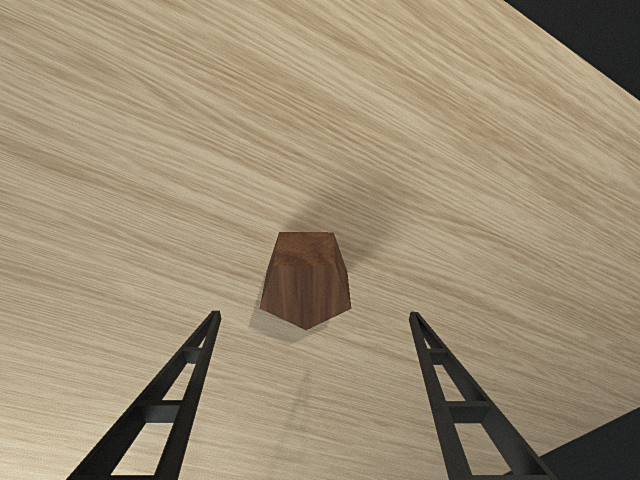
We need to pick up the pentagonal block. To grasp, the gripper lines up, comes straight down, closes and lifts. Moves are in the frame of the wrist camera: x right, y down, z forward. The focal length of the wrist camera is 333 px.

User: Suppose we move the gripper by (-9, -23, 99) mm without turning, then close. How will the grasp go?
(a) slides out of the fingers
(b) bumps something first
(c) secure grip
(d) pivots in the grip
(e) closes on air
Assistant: c

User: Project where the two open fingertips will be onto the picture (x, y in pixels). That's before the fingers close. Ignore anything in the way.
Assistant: (248, 252) and (361, 253)
